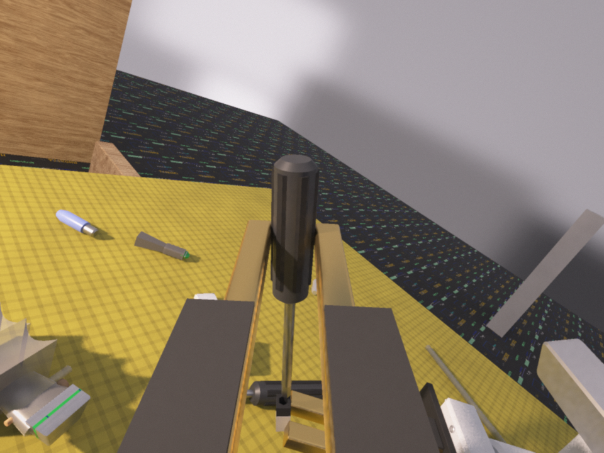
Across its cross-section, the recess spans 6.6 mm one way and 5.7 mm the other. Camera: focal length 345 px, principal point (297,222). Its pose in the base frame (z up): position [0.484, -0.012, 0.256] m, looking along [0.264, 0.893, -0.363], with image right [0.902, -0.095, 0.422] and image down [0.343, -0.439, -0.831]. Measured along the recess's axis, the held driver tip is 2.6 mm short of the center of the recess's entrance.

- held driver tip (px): (286,394)
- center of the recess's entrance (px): (283,400)
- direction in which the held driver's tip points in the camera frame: [-0.04, 0.89, 0.45]
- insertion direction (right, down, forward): [-0.04, 0.89, 0.45]
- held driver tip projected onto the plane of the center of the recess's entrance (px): (285,396)
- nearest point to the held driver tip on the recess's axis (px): (283,397)
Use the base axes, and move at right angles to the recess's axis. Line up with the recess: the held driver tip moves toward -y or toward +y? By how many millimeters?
-y, 2 mm
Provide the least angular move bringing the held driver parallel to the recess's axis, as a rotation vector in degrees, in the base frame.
[0, 0, 0]
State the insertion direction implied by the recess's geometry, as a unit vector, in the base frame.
[0.39, 0.02, -0.92]
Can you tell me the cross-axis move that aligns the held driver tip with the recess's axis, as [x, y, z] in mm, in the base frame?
[-1.5, -2.4, -0.7]
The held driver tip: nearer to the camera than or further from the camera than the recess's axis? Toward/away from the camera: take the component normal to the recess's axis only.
further
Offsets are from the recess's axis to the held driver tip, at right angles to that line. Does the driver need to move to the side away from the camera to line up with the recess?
No
